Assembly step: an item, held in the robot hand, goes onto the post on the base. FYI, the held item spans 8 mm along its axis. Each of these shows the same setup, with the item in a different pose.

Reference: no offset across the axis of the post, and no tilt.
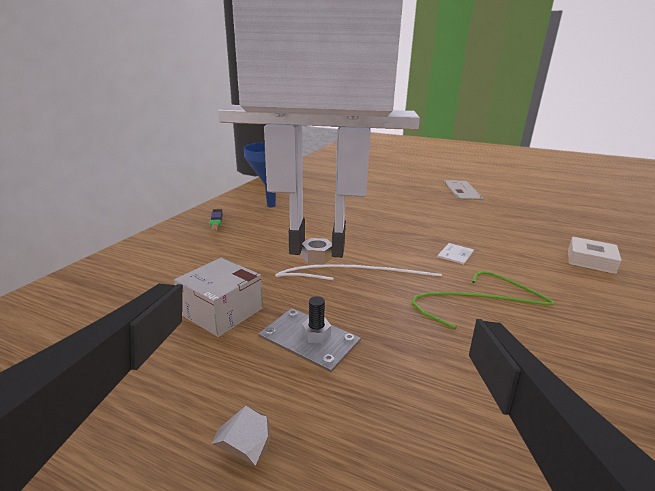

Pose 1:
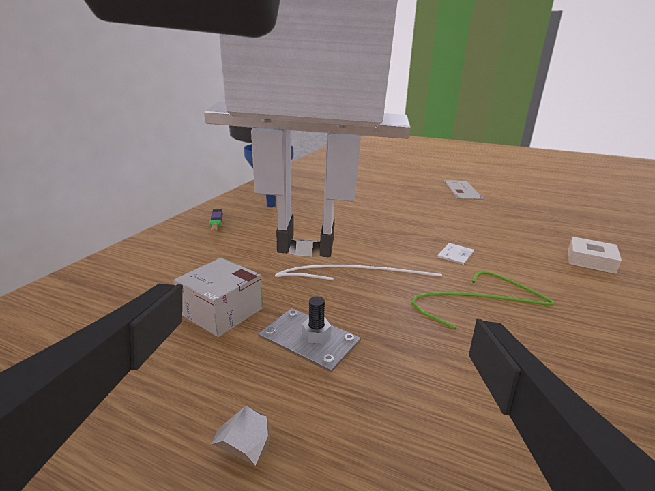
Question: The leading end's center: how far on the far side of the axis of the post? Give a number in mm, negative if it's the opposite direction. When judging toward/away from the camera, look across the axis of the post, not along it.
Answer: 1
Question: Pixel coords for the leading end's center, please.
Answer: (305, 255)
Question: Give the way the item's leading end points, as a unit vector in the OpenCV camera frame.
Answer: [-0.08, 0.99, 0.08]

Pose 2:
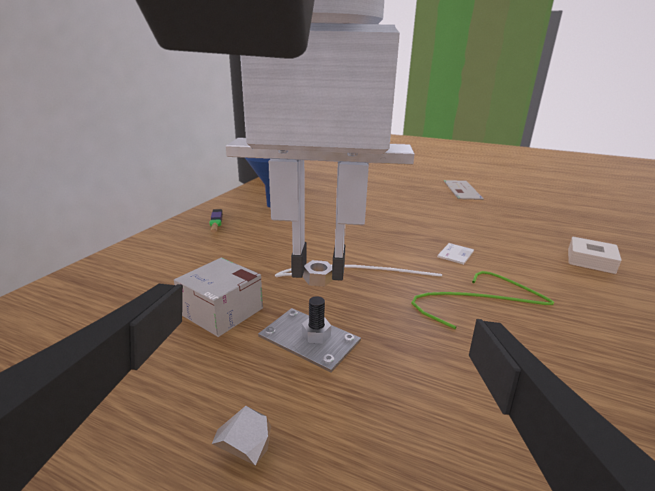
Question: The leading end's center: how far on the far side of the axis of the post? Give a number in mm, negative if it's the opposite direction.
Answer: 5
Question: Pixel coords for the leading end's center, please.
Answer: (318, 279)
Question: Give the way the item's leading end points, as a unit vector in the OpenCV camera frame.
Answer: [-0.06, 0.89, 0.44]

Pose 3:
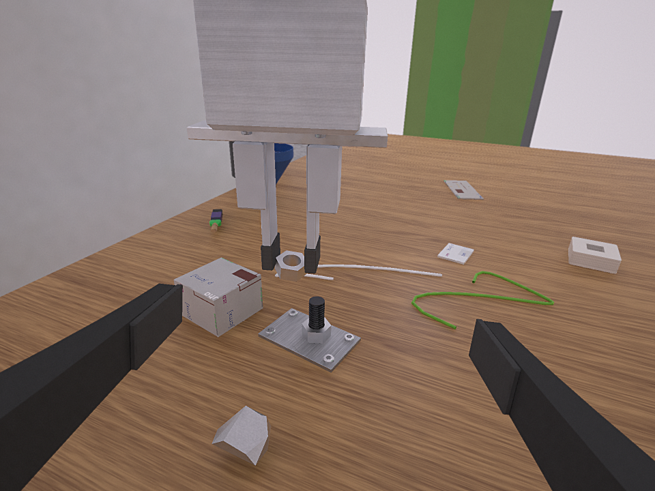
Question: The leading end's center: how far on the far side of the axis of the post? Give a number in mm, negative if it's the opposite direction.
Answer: -3
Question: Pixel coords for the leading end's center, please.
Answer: (290, 271)
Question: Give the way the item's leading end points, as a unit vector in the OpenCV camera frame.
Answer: [-0.13, 0.79, 0.60]

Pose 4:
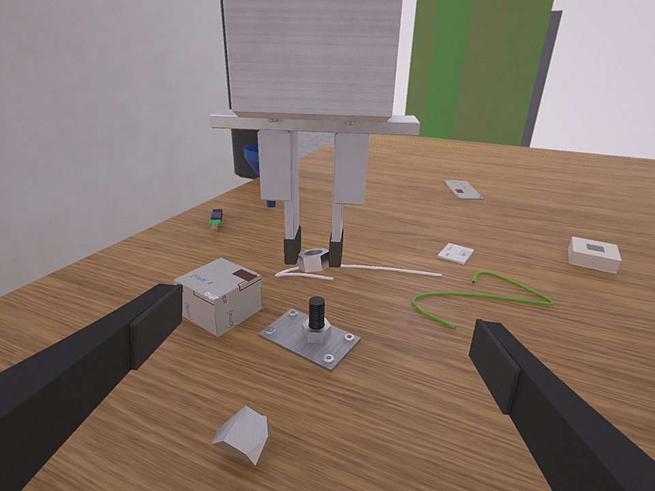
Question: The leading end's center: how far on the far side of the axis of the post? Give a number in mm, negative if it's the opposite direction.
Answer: -10
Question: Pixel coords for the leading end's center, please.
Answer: (315, 267)
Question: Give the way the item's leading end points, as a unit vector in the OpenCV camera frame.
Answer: [0.13, 0.96, 0.25]

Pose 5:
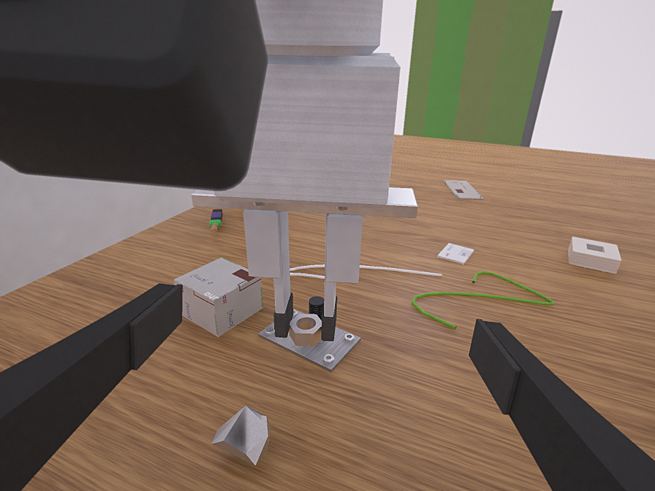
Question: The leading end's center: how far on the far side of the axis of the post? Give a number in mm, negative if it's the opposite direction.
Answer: -34
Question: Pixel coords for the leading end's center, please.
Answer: (306, 336)
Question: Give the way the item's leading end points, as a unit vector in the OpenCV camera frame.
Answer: [0.01, 0.89, 0.45]

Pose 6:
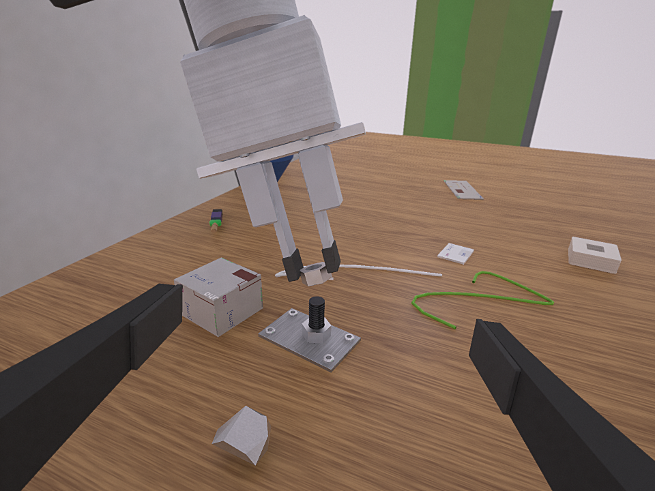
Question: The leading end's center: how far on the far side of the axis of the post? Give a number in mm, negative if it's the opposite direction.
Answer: 2
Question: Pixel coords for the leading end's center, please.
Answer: (317, 280)
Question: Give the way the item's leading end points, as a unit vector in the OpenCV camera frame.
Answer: [0.25, 0.95, 0.21]

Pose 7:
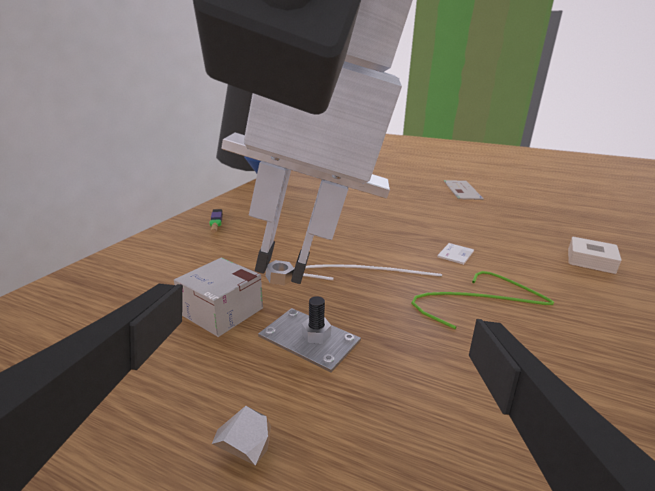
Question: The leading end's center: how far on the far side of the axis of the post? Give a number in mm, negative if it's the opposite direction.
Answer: 23
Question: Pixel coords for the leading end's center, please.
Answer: (279, 278)
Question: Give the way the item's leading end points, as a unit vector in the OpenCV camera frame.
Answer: [-0.11, 0.89, 0.45]
